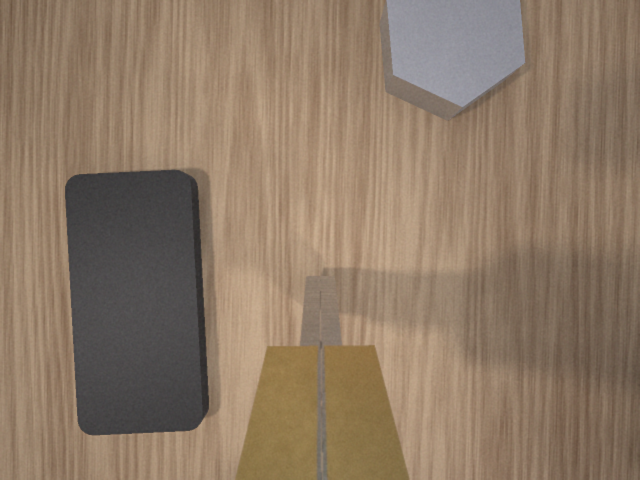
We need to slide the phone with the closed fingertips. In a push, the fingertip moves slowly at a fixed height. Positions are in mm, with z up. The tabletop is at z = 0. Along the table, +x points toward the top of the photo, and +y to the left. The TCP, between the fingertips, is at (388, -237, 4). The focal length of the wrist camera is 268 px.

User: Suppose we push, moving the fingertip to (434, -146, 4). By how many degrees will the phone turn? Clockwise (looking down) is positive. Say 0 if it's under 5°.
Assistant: -23

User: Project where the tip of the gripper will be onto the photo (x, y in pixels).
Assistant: (151, 207)

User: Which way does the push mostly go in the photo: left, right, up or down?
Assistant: left

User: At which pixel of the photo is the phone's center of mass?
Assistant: (139, 301)

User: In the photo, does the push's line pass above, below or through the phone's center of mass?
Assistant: Above it

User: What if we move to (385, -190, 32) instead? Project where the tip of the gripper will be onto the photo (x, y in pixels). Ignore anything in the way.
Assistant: (213, 314)

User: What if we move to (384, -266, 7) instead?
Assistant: (374, 301)

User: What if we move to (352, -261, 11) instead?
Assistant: (367, 366)
